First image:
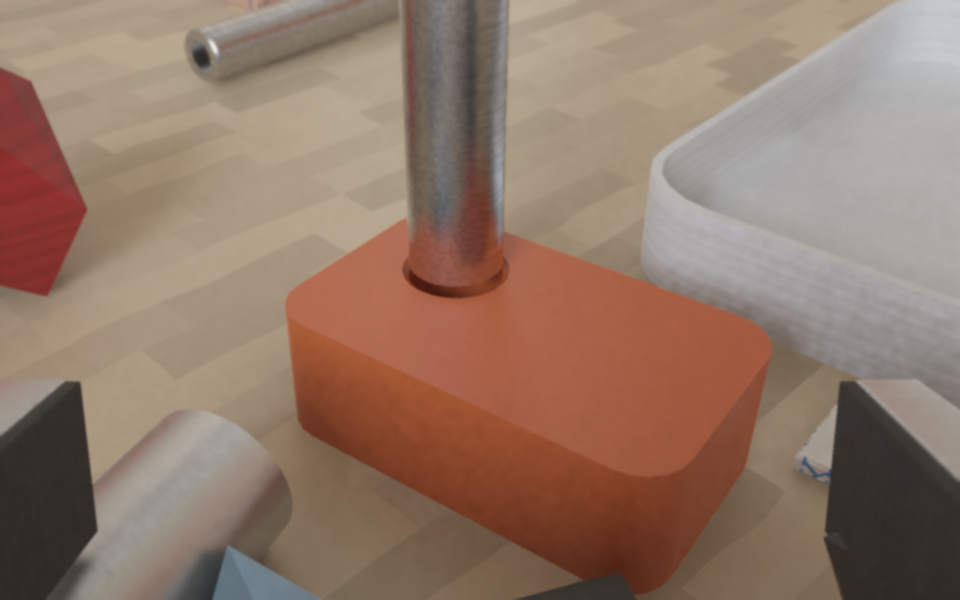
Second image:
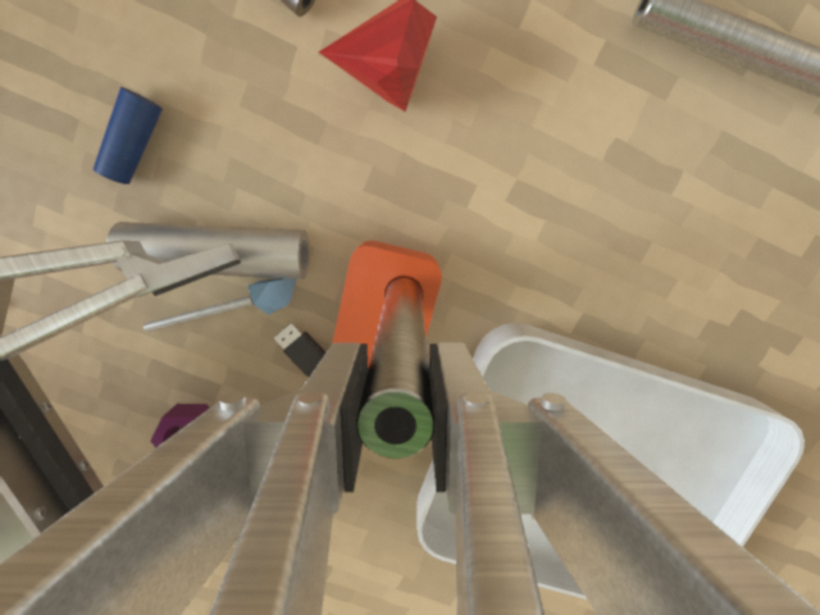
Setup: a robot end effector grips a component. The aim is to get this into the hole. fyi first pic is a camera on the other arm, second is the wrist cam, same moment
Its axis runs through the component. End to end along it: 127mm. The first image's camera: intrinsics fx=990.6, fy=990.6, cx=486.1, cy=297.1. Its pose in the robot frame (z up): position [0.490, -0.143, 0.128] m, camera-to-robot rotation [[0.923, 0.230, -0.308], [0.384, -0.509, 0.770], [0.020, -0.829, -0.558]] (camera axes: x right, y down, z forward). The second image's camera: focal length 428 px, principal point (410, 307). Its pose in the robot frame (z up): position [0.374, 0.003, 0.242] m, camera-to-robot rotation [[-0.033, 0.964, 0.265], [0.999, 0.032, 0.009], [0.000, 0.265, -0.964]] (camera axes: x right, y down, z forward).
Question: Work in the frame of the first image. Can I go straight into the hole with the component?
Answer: Yes. It's lined up and straight, so guide it straight in.
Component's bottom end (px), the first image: (455, 260)
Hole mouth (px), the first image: (456, 268)
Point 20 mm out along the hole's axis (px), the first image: (456, 173)
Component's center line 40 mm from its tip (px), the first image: (454, 55)
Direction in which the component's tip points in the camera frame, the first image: [-0.01, 0.83, 0.56]
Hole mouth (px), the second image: (403, 294)
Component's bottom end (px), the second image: (403, 295)
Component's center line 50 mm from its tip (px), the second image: (401, 323)
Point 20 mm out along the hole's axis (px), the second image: (403, 304)
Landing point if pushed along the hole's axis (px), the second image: (403, 294)
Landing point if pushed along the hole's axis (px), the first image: (455, 268)
